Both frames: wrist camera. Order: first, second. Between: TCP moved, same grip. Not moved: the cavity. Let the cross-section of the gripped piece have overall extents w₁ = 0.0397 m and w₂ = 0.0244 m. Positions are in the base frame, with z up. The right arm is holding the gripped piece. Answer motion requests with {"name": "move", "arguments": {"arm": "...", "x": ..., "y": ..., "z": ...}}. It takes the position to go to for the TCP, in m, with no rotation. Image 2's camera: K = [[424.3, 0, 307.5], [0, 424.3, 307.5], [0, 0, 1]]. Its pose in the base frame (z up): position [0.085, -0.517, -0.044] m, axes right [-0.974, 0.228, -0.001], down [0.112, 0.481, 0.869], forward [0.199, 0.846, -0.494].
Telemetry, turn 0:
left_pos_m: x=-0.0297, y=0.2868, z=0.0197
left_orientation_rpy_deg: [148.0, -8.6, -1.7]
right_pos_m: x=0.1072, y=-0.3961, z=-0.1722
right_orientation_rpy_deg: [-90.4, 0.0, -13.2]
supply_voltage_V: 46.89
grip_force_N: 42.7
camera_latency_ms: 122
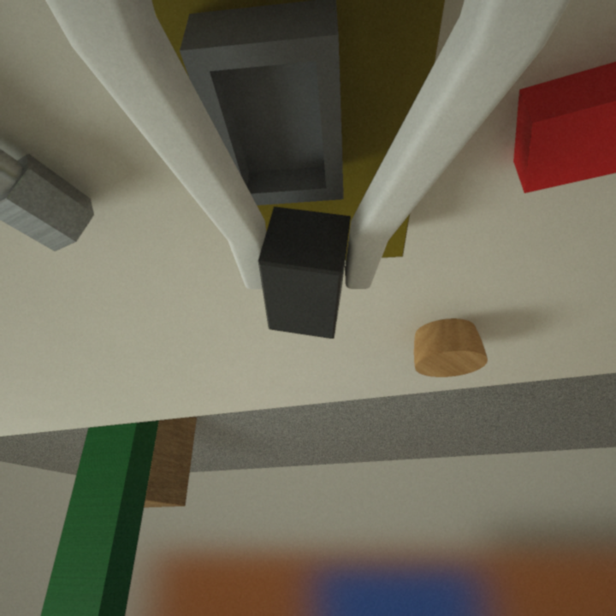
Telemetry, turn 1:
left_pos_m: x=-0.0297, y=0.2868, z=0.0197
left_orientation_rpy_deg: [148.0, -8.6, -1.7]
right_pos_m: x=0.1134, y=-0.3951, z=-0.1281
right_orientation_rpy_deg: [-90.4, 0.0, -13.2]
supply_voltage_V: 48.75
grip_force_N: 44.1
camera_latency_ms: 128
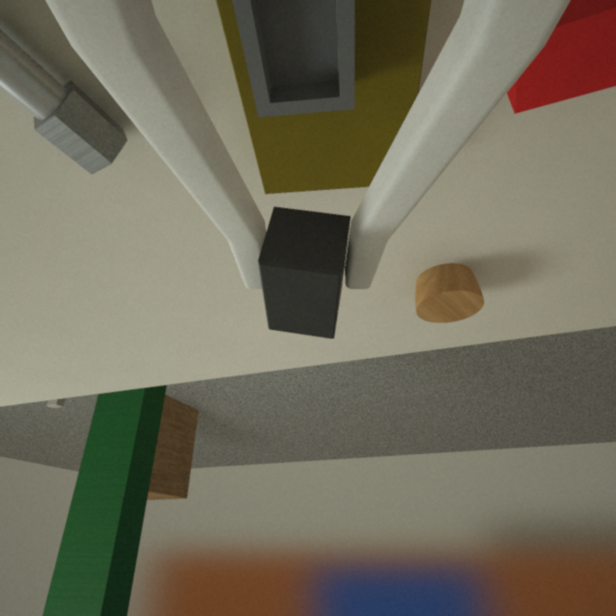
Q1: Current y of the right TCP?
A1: -0.3951
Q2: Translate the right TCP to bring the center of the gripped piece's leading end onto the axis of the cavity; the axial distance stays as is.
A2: {"name": "move", "arguments": {"arm": "right", "x": 0.1084, "y": -0.4366, "z": -0.1281}}
